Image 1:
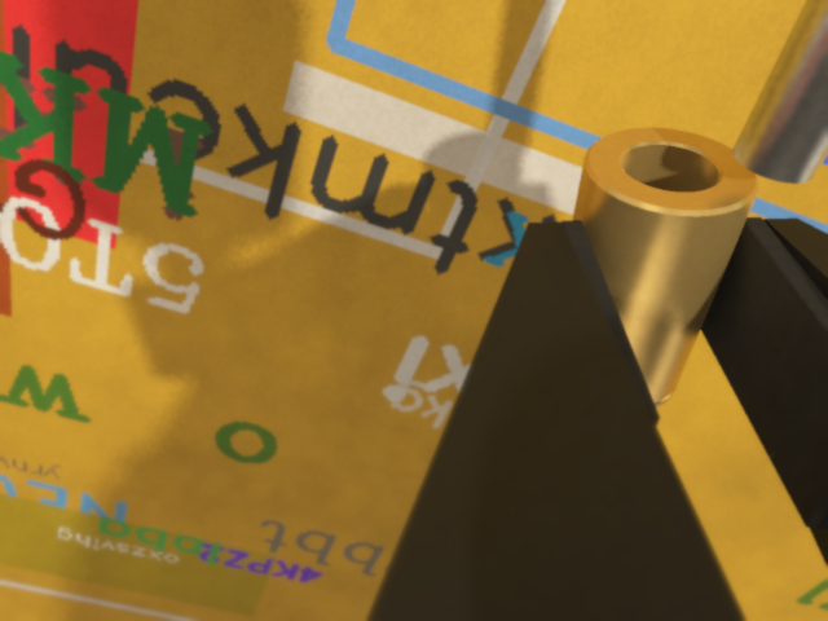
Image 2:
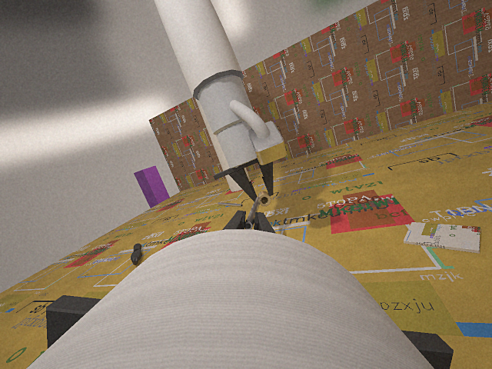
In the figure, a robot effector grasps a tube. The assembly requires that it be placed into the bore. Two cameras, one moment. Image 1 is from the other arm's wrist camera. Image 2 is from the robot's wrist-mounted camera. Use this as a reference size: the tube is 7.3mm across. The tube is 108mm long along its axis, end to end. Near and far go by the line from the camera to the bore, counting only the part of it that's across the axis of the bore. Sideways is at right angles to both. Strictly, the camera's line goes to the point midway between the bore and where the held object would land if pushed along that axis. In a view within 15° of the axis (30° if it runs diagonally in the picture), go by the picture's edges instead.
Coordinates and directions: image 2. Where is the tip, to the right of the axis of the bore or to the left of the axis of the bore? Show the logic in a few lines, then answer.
Tip at (258, 199), bore at (264, 200)
Gap along the axis ≈ 3.2 mm
Pushed straight in, it lands at (258, 199)
Its miss has a component of 6.3 px to the left
Scale that way ≈ 0.75 px/mm
Offset = 6.3 / 0.75 = 8.4 mm
Final answer: left

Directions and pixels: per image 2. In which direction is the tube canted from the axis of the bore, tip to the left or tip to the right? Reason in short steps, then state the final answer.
Tip at (258, 199)
50 mm back along its center line: (254, 208)
If it were straight, that would be at (259, 208)
The difference has a component of 4.6 px to the left
At about 0.92 px/mm, that's 4.6 / 0.92 = 5.0 mm
Its tail end leans asin(5.0 / 50) = 6° that way, so its tip points to the right
Final answer: right

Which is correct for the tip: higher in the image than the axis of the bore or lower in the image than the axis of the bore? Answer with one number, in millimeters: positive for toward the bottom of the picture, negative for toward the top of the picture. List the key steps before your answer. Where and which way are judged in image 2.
Tip at (258, 199), bore at (264, 200)
Gap along the axis ≈ 3.2 mm
Pushed straight in, it lands at (258, 199)
Its miss has a component of 1.4 px toward the top of the picture
Scale that way ≈ 0.73 px/mm
Offset = 1.4 / 0.73 = 1.9 mm
Final answer: -1.9
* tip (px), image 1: (773, 161)
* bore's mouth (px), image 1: (670, 165)
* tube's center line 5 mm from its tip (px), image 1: (800, 110)
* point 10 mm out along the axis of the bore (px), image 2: (265, 201)
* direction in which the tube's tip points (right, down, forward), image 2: [0.13, -0.13, 0.98]
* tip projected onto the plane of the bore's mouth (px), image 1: (760, 190)
